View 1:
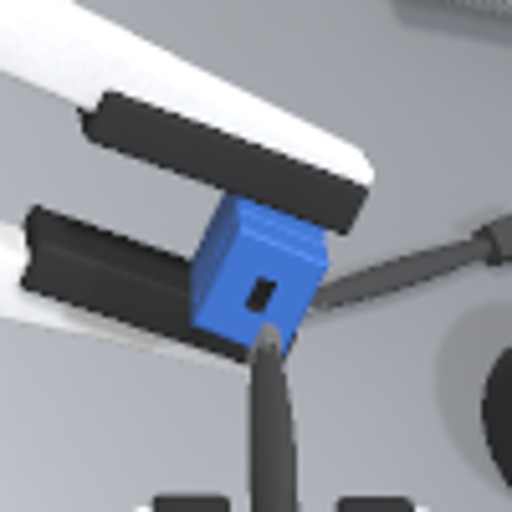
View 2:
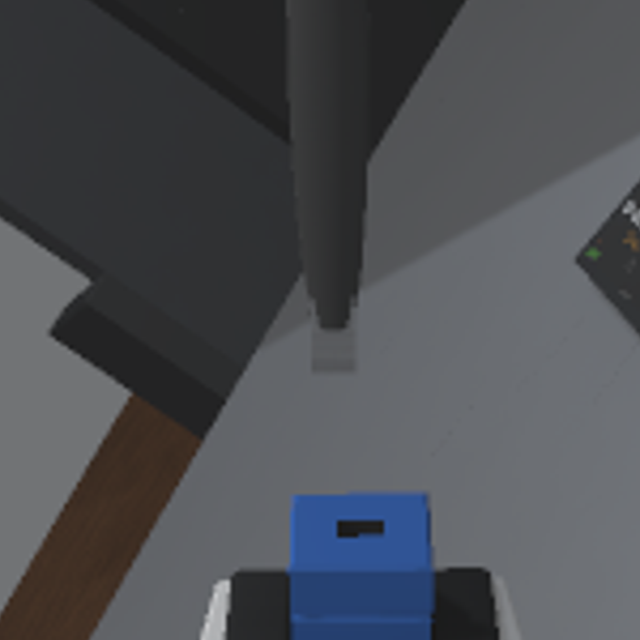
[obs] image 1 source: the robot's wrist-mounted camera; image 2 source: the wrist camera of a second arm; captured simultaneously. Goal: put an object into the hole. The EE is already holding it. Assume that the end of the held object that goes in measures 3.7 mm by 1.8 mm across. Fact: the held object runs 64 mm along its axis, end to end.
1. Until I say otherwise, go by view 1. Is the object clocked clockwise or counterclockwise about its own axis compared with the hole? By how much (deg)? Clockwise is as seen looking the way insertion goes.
Hard to tell from this view: probably between 18 degrees clockwise and 16 degrees counterclockwise. I'd look again from closer, or from another side.
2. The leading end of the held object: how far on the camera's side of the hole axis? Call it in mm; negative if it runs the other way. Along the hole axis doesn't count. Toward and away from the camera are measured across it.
2.3
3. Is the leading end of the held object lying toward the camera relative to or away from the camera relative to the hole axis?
Toward
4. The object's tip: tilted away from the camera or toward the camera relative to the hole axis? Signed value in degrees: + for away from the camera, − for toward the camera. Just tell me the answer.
0
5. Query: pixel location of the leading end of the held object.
[264, 339]
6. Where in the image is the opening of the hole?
[260, 295]
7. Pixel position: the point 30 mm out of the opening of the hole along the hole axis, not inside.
[267, 405]
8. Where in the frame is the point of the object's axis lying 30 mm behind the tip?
[272, 467]
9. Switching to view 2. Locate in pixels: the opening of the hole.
[360, 528]
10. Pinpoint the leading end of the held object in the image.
[334, 367]
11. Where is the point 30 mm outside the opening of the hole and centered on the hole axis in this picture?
[357, 242]
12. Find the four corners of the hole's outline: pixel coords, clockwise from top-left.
[337, 520], [383, 520], [383, 536], [337, 536]
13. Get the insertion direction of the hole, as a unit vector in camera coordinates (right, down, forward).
[0.02, 0.74, 0.68]
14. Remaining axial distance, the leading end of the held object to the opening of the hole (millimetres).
18.4 mm
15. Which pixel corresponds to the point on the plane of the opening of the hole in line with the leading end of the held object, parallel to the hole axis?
[337, 535]
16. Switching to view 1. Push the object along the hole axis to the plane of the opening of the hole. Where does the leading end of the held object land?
[259, 276]
